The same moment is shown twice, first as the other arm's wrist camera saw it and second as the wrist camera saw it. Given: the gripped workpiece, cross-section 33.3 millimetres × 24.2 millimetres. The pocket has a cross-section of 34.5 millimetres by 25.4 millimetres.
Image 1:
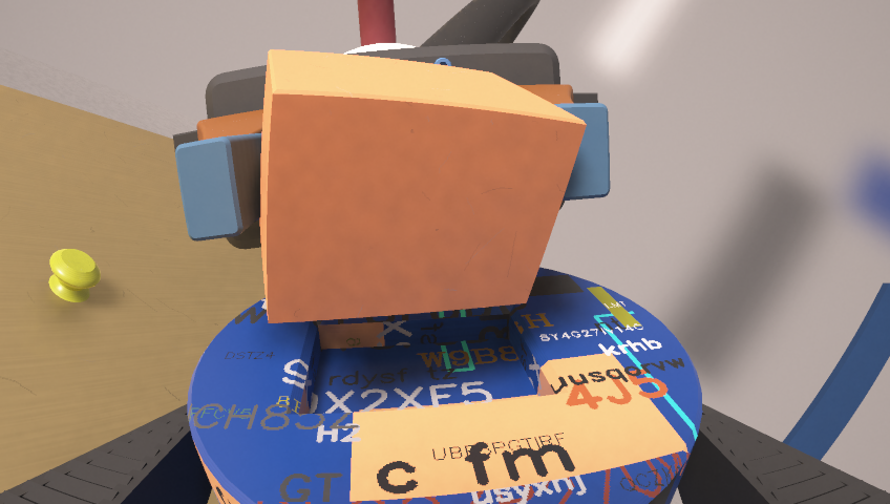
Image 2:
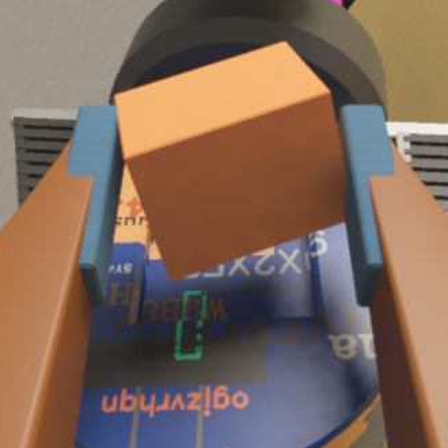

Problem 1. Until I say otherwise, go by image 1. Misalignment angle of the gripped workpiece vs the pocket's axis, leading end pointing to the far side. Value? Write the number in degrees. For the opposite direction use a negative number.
12
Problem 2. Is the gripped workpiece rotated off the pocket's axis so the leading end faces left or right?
Left
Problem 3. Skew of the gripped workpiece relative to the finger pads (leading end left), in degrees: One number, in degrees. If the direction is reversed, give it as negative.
14
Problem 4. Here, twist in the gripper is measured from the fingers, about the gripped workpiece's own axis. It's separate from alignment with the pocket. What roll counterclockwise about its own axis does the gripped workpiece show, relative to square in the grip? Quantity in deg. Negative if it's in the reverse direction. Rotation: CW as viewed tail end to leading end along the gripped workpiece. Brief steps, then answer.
Across its leading end, its midline runs from (262, 264) to (487, 256)
Square in the fingers, that would run from (264, 249) to (495, 270)
So it's rolled about 13° counterclockwise
So: 13
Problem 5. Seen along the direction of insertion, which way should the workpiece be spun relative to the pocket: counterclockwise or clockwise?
It should be spun clockwise.
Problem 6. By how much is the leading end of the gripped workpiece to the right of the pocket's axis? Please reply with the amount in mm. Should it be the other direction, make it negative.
-4.9
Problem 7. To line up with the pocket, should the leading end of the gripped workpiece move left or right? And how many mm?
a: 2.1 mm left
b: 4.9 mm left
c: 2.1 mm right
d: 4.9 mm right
d
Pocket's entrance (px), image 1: (420, 351)
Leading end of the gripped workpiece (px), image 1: (382, 260)
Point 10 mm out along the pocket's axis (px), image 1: (418, 291)
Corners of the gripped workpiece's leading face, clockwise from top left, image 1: (259, 220), (457, 218), (525, 305), (268, 325)
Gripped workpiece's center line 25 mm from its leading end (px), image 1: (413, 81)
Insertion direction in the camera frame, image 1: [0.00, 0.94, 0.33]
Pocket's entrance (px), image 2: (226, 260)
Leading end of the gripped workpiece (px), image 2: (247, 212)
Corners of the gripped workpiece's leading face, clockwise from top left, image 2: (154, 206), (309, 154), (354, 220), (170, 283)
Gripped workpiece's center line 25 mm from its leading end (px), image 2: (213, 96)
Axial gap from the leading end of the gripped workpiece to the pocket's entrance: 14.9 mm
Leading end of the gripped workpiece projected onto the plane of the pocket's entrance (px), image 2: (250, 261)
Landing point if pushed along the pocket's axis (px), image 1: (388, 351)
